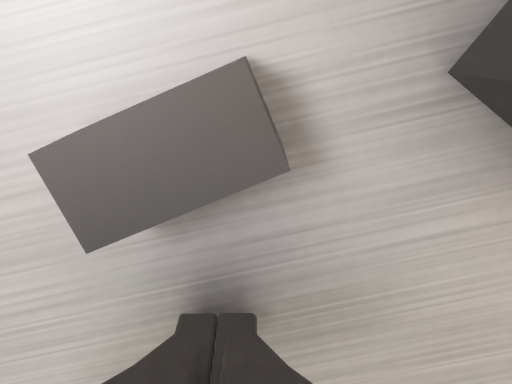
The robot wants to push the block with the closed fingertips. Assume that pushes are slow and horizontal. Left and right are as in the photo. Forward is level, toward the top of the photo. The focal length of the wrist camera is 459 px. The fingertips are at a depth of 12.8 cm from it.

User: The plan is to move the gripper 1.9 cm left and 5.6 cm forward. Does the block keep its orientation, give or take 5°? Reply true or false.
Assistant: false

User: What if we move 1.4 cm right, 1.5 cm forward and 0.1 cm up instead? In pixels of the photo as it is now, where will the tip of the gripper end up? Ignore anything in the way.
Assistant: (270, 292)

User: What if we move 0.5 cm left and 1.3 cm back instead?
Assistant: (203, 375)

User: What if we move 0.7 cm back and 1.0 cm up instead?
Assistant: (216, 381)

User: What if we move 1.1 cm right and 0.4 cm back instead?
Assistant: (258, 350)
